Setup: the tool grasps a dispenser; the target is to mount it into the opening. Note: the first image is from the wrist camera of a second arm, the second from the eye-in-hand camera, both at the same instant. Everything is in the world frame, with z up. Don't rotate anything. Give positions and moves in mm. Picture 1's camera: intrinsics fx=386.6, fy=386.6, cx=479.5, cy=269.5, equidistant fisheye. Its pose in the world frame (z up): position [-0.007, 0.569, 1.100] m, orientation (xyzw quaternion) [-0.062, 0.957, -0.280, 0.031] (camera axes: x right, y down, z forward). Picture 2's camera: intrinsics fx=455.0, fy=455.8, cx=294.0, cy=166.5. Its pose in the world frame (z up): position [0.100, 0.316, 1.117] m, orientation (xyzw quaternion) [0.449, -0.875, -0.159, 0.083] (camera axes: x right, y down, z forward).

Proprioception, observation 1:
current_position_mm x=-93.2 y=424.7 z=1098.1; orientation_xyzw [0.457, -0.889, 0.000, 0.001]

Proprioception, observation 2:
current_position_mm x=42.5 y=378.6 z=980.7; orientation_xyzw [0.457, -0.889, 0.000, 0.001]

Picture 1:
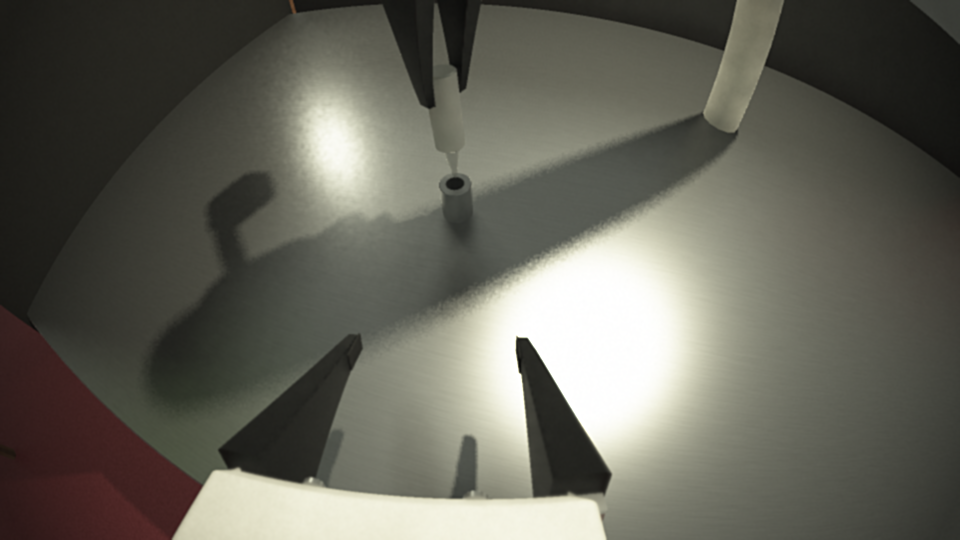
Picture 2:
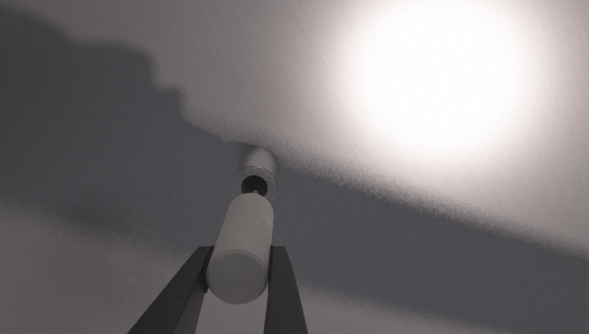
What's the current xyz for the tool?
x=42.5 y=378.6 z=980.7
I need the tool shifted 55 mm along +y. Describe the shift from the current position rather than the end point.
x=0.0 y=55.0 z=0.0
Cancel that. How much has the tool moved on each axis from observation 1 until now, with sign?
x=135.7 y=-46.1 z=-117.4
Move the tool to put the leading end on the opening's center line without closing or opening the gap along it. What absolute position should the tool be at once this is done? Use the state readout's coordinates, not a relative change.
x=43.0 y=379.4 z=980.7
